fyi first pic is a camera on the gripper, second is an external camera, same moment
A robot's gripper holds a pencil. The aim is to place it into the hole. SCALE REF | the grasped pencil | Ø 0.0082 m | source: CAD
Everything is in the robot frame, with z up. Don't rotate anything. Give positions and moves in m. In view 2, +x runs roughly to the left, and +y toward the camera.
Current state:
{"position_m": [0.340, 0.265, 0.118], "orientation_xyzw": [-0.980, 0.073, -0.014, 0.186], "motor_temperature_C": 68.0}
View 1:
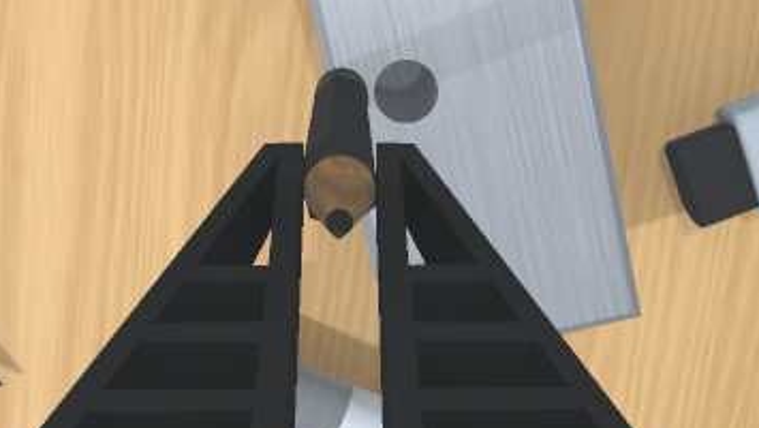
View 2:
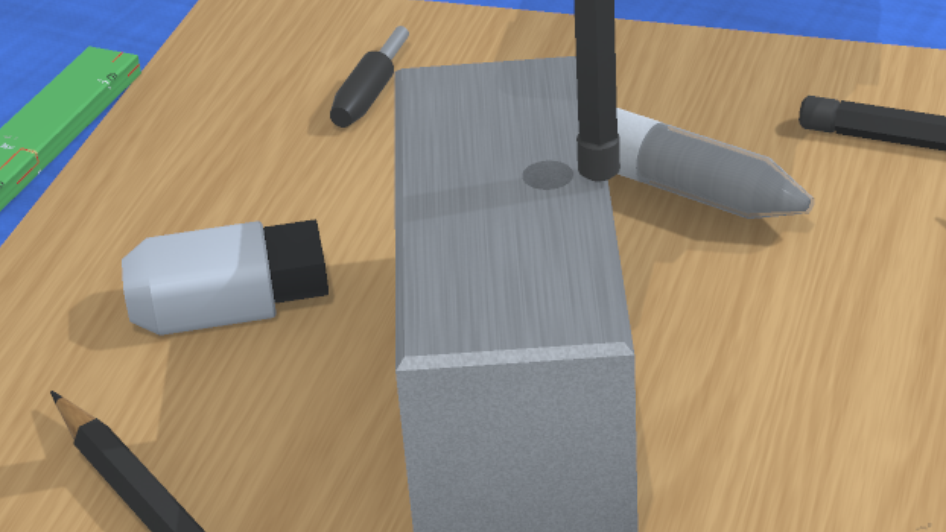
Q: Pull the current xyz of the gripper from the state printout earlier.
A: [0.340, 0.265, 0.118]
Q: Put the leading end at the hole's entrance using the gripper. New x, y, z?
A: [0.350, 0.264, 0.117]
